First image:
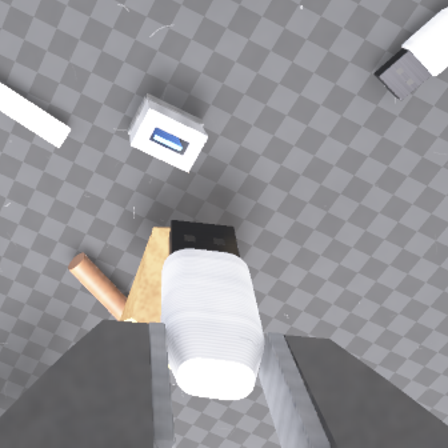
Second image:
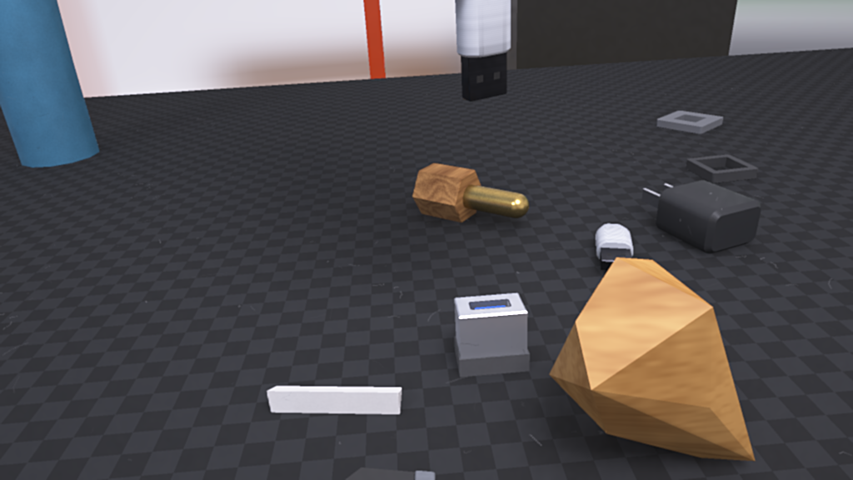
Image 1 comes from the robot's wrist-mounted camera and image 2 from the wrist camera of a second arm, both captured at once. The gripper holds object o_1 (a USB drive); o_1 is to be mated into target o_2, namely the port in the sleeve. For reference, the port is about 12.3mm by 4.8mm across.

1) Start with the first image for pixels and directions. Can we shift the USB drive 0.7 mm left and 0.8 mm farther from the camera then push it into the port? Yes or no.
No. Tilt the USB drive's back end 7.0 deg right and 5.6 deg closer to the camera, pivoting on its tip. Roll it 21.8 deg clockwise, as seen from its back end. Then make that move, and guide it straight in.
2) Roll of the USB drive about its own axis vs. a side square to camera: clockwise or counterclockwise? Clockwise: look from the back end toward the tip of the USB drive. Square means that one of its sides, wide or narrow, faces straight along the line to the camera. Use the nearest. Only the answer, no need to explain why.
Clockwise
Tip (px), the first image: (200, 232)
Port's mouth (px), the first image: (169, 141)
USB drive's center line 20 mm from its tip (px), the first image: (208, 306)
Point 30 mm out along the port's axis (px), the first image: (179, 174)
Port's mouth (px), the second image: (489, 304)
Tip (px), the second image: (484, 96)
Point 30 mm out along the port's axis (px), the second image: (487, 214)
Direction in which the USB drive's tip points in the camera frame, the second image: [0.07, 0.86, 0.50]
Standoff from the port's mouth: 64.1 mm
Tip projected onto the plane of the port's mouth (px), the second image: (489, 302)
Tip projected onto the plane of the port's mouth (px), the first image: (170, 138)
